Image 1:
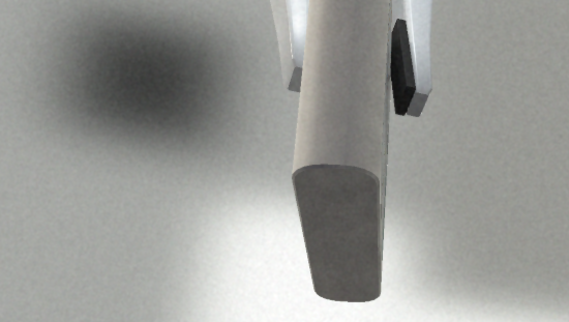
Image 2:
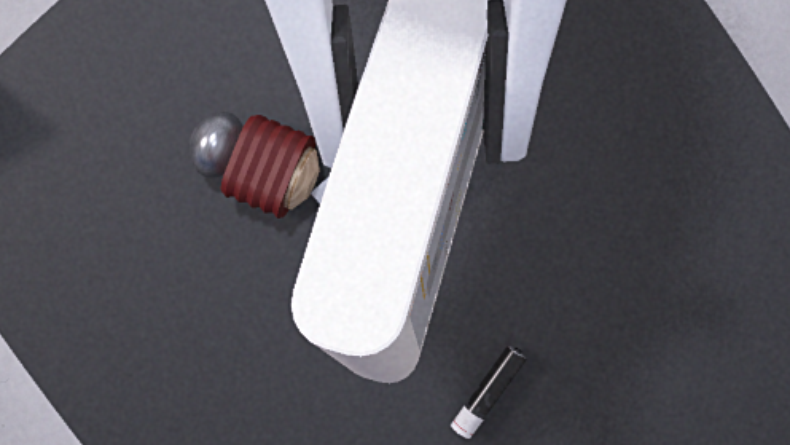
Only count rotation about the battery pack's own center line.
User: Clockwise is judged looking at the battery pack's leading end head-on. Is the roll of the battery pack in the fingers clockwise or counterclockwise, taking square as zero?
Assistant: Counterclockwise

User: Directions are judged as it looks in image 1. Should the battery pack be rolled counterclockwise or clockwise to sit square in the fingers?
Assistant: Clockwise

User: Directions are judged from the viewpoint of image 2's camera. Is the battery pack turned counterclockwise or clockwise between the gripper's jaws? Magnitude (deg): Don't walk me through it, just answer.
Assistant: 18.0 degrees clockwise

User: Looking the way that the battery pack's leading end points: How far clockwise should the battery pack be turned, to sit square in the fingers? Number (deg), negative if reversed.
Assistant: -18.0
